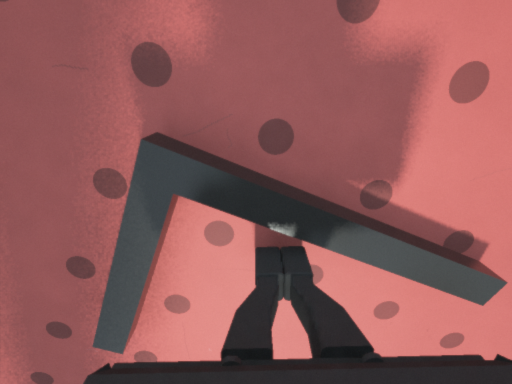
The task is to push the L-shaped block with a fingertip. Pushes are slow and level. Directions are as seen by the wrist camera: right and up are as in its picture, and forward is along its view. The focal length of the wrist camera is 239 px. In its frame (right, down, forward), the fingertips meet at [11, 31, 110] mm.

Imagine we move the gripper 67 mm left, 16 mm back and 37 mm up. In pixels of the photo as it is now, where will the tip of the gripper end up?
[112, 177]

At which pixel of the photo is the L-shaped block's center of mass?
[255, 244]

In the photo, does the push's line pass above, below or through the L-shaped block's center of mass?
Through it

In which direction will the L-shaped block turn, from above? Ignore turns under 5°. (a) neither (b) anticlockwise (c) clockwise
a

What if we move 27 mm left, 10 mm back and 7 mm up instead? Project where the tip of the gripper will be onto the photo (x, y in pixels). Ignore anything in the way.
[218, 248]

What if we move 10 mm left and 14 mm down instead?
[257, 289]
